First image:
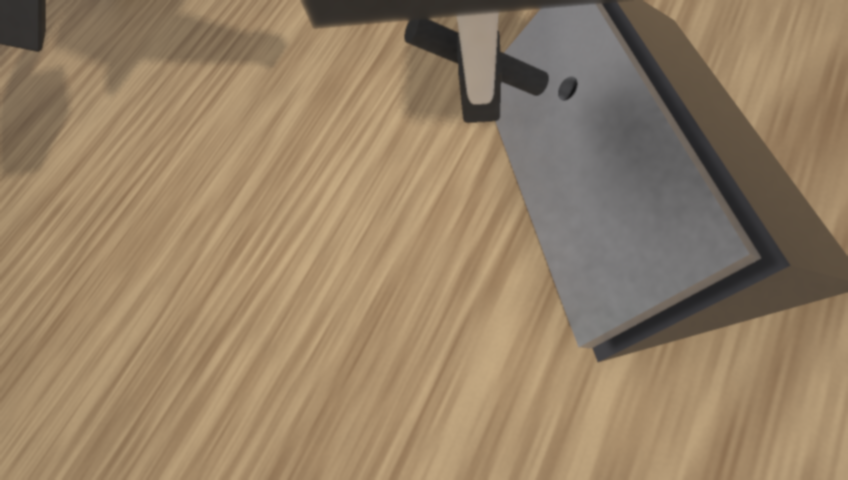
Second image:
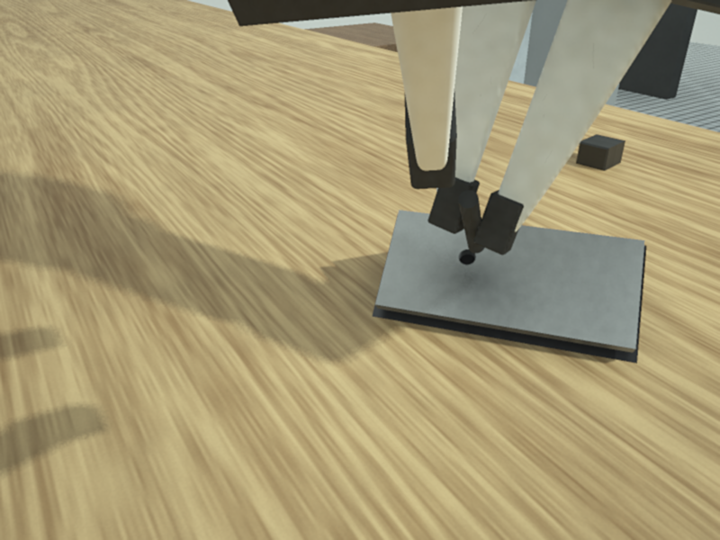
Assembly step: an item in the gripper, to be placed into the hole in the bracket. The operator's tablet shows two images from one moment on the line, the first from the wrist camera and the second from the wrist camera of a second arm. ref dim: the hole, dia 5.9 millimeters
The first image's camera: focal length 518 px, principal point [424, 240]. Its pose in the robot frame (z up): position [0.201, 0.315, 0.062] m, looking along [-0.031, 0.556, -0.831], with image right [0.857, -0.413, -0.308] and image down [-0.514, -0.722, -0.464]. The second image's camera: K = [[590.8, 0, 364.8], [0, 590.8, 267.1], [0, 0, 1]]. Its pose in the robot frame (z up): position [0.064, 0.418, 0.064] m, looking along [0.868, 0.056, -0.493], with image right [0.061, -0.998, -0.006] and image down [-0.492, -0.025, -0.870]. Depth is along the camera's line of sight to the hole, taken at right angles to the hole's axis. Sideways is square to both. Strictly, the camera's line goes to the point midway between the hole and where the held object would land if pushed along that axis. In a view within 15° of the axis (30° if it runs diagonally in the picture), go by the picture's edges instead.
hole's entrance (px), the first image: [567, 88]

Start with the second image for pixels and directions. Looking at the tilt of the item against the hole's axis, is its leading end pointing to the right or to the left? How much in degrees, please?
3° right

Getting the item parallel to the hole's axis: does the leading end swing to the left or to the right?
left
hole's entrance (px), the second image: [467, 257]

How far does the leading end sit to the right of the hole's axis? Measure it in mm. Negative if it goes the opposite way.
3
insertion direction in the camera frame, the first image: [0.82, 0.17, 0.55]

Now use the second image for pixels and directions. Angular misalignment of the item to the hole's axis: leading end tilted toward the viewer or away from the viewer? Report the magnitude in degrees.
3° away

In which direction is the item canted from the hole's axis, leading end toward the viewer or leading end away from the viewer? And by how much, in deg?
3° away
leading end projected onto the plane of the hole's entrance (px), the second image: [477, 259]
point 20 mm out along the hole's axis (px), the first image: [506, 57]
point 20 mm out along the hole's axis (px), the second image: [464, 230]

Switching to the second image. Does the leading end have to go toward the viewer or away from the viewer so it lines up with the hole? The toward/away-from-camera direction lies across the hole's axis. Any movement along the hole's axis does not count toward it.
away
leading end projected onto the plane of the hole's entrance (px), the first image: [572, 99]
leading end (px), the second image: [476, 245]
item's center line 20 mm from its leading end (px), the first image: [467, 52]
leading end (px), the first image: [539, 83]
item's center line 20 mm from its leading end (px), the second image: [471, 219]

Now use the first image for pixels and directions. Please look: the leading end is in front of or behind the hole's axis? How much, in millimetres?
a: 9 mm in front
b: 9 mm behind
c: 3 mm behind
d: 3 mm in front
d

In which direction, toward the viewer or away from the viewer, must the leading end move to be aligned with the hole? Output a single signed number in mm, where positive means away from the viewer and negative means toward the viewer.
3
